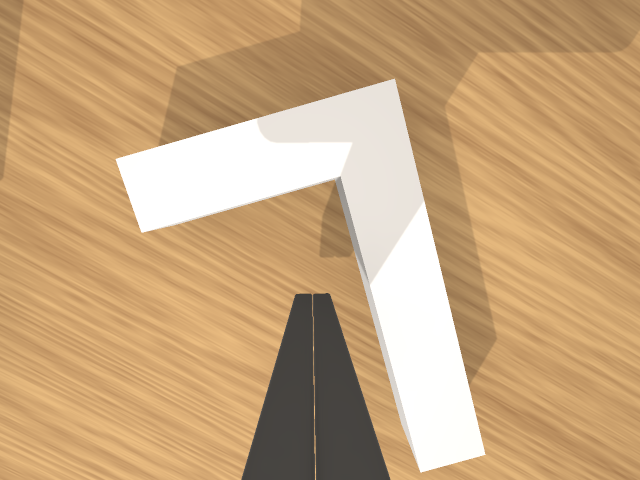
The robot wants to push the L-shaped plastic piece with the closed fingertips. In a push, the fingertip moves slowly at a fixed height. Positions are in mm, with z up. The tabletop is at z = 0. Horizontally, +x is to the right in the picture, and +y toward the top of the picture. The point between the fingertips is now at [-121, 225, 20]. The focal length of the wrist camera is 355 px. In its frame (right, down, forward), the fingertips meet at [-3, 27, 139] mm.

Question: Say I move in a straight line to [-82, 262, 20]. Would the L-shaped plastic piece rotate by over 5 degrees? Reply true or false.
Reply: true
